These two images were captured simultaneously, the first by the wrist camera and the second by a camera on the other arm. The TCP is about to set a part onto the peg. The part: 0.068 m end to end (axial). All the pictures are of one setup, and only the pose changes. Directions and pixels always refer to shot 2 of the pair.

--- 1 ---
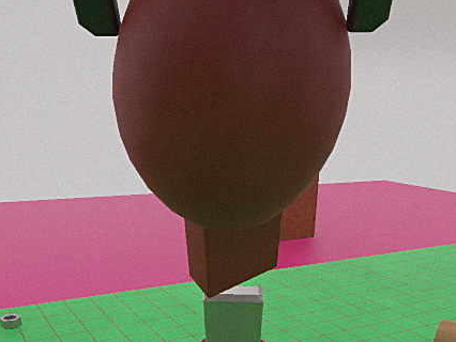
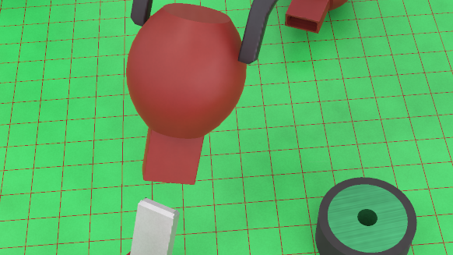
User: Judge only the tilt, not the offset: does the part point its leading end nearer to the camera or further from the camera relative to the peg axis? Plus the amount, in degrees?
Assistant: 0 degrees
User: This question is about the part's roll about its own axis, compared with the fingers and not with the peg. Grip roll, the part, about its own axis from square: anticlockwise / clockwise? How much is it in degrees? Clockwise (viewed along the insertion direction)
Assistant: anticlockwise, 32 degrees
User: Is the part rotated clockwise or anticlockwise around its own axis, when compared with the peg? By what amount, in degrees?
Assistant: anticlockwise, 34 degrees
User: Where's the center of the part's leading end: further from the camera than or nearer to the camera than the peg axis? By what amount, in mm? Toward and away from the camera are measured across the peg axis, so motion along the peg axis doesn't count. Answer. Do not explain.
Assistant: further, 3.7 mm
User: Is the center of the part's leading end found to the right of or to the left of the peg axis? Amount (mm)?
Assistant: right, 1.5 mm
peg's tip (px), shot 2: (159, 205)
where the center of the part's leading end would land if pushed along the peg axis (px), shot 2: (163, 201)

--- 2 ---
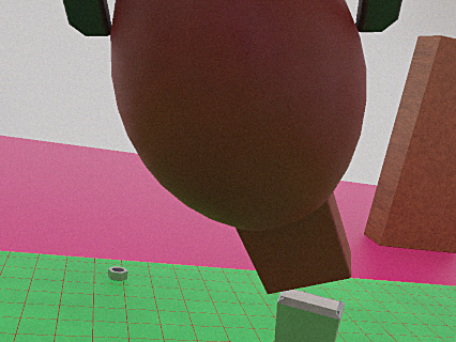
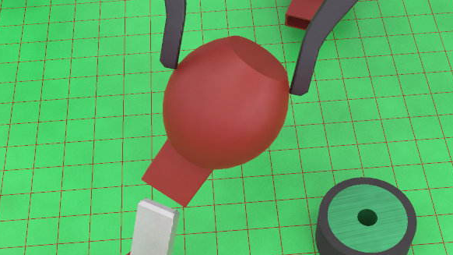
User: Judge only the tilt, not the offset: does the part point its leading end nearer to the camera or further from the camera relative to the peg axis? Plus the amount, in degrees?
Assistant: further, 8 degrees
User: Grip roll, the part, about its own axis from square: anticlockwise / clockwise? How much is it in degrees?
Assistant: clockwise, 8 degrees
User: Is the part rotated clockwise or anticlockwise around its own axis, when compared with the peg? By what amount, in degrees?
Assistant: anticlockwise, 14 degrees
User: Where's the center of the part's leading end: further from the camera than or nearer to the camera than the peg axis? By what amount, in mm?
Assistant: nearer, 0.7 mm
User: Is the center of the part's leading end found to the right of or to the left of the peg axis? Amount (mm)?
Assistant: right, 1.5 mm
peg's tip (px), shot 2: (159, 205)
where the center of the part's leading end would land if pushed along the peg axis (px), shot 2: (162, 207)

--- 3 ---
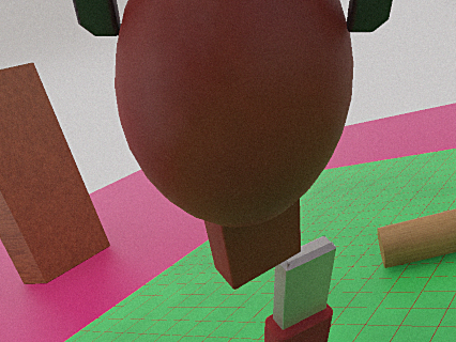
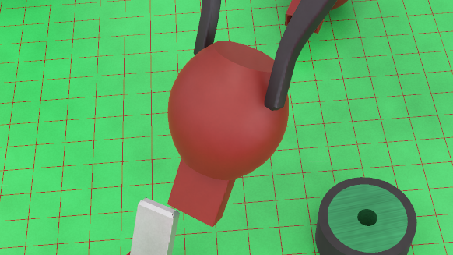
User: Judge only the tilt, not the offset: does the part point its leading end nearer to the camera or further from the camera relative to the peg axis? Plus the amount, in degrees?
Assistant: further, 2 degrees
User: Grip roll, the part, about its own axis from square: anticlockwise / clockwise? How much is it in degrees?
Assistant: anticlockwise, 32 degrees
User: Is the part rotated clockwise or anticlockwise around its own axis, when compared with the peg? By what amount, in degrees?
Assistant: anticlockwise, 1 degree
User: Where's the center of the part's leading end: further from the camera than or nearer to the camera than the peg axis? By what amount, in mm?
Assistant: nearer, 6.1 mm
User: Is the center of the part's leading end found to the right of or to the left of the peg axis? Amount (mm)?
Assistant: right, 14.4 mm
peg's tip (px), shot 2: (159, 205)
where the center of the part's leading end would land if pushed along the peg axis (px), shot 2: (192, 219)

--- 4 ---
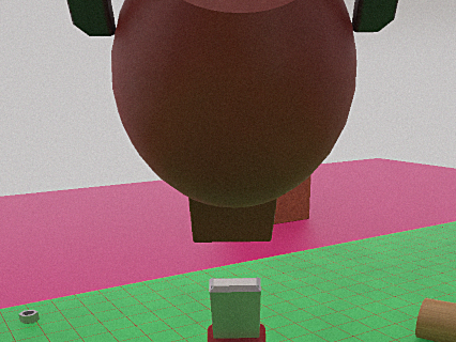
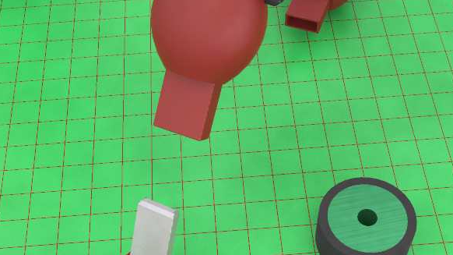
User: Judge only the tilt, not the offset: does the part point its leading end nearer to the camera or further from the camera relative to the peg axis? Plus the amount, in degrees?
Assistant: nearer, 13 degrees
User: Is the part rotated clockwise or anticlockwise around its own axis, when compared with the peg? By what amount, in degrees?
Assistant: anticlockwise, 1 degree
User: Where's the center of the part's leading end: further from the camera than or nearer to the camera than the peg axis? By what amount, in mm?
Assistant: further, 6.8 mm
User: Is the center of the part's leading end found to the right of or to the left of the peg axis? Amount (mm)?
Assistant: right, 3.4 mm
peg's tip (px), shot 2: (159, 205)
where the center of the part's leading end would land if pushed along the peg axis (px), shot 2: (168, 198)

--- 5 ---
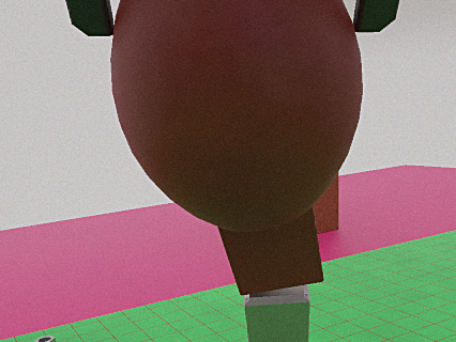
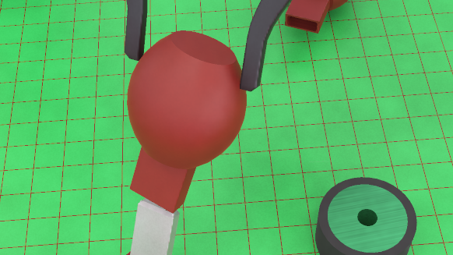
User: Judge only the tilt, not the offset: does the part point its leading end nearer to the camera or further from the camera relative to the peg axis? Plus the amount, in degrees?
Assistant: further, 6 degrees
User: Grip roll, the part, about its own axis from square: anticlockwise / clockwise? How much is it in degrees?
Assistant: clockwise, 1 degree
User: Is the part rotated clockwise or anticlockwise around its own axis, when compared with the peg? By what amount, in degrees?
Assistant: 0 degrees
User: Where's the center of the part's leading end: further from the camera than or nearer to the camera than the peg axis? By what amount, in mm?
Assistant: nearer, 0.5 mm
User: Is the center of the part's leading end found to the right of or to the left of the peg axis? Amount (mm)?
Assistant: left, 1.6 mm
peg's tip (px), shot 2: (159, 205)
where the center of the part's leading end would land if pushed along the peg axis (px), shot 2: (155, 205)

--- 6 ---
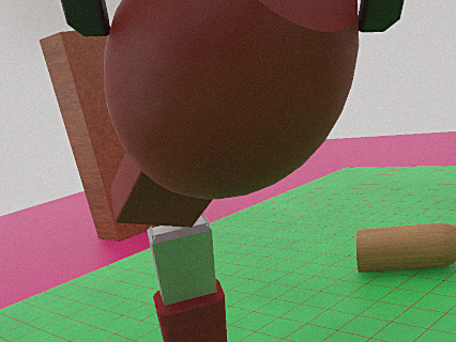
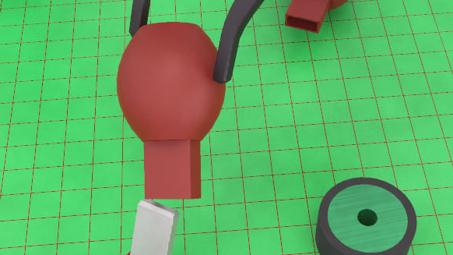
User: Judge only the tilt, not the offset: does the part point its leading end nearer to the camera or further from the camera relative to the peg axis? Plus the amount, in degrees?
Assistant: nearer, 29 degrees
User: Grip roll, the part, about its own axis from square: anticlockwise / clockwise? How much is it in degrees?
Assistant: anticlockwise, 11 degrees
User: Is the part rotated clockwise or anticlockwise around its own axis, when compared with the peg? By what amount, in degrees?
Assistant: clockwise, 2 degrees
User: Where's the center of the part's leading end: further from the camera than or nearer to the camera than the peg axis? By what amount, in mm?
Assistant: nearer, 3.7 mm
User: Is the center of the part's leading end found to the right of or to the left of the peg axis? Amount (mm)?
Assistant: right, 4.9 mm
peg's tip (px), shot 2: (159, 205)
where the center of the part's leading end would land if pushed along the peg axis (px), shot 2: (170, 212)
